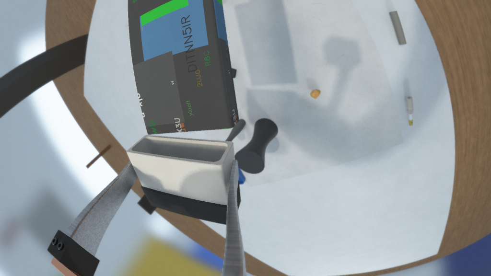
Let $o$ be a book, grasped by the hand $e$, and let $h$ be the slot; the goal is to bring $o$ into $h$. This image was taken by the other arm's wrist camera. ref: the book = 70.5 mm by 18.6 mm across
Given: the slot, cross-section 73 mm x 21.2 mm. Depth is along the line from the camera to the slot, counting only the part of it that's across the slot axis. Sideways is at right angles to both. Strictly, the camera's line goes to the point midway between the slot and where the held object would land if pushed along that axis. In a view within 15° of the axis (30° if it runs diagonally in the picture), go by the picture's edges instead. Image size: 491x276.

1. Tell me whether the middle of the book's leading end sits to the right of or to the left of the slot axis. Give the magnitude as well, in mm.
right, 13 mm

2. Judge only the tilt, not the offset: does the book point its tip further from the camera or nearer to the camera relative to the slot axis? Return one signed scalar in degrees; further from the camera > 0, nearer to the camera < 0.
-11

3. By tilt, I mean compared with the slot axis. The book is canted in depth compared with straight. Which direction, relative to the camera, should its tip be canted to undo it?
Away from the camera

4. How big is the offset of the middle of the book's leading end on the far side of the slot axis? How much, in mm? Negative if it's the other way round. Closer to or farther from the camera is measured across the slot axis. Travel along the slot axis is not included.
8

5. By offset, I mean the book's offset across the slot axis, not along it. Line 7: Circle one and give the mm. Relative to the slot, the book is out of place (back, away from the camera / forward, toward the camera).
Back, away from the camera, 8 mm

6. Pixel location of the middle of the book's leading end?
[189, 127]

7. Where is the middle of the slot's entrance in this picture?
[174, 147]

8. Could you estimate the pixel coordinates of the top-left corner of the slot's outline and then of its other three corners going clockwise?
[129, 150], [145, 136], [229, 143], [218, 162]

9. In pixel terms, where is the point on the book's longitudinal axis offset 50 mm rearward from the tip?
[176, 57]

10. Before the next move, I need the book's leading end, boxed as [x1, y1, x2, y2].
[146, 120, 240, 135]

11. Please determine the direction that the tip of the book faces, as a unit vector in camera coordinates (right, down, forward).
[0.13, 0.93, 0.34]

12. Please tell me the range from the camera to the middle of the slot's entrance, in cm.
12.6 cm

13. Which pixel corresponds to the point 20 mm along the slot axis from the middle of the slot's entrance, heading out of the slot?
[167, 120]

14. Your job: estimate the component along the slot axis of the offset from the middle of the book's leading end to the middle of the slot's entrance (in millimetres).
8 mm

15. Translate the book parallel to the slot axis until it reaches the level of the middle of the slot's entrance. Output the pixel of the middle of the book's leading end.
[191, 137]

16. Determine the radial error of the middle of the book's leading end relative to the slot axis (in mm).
15 mm
